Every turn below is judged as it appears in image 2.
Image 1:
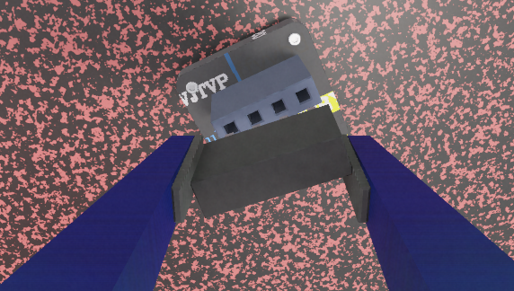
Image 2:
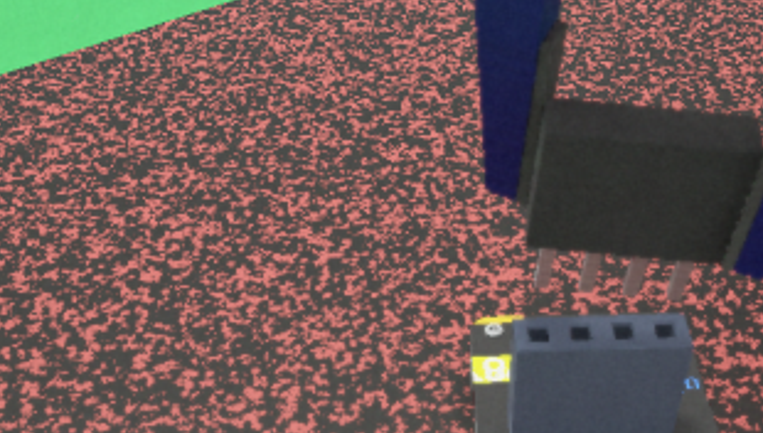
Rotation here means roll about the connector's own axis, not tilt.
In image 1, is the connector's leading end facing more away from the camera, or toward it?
Away
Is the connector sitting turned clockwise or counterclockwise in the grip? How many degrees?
19° counterclockwise
